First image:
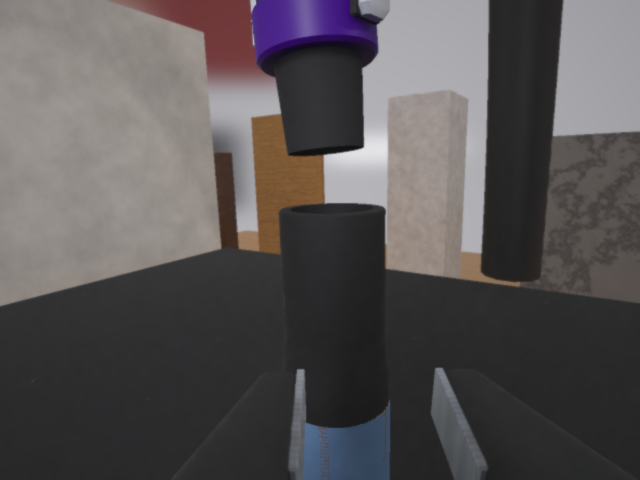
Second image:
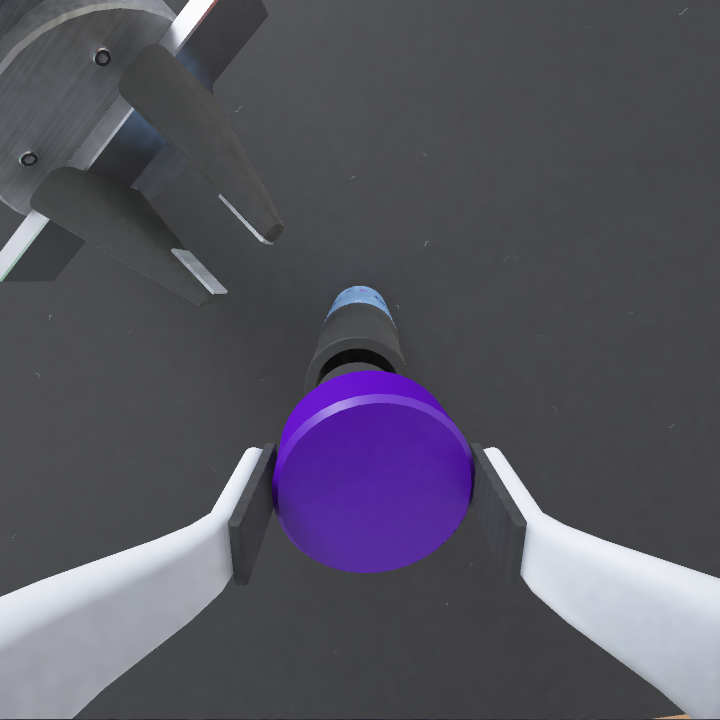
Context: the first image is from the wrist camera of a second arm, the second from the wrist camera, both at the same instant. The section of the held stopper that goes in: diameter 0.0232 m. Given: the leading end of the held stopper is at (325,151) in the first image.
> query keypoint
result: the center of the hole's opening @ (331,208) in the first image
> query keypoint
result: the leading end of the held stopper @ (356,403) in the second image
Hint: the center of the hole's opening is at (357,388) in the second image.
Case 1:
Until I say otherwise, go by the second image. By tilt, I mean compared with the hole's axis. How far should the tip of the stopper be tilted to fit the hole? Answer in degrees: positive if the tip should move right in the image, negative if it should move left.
+5°

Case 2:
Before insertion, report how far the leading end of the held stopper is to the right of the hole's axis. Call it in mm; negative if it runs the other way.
-0.1

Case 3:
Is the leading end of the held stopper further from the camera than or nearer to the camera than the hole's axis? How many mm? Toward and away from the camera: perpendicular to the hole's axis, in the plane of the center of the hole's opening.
2.0 mm nearer

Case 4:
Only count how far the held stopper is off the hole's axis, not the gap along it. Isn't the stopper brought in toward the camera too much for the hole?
Yes

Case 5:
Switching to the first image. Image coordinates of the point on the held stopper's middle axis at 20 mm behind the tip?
(319,75)

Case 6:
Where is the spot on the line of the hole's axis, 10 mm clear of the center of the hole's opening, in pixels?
(331,173)

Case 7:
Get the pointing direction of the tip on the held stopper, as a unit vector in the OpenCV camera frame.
[0.09, 0.99, 0.13]

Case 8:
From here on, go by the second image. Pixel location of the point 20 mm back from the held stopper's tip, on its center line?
(365,442)

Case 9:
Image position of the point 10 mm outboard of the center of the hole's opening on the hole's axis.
(357,402)

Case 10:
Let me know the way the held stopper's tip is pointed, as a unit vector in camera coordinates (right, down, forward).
[-0.09, -0.27, 0.96]

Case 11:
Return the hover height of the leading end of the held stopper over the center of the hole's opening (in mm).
16.0

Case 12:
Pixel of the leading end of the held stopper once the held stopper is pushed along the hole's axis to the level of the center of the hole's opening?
(357,382)

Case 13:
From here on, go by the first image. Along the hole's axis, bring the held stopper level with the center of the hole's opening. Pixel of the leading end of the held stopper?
(327,209)

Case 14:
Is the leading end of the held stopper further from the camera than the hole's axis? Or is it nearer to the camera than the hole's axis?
nearer

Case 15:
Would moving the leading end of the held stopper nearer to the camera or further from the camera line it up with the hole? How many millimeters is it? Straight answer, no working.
1.5 mm further

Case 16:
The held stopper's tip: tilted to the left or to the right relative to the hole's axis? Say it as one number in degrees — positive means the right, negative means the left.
4

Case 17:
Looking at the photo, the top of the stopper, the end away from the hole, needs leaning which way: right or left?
right

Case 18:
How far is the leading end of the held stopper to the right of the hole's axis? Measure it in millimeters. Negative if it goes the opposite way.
-1.3

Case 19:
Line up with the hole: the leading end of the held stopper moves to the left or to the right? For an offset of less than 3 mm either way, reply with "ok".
ok
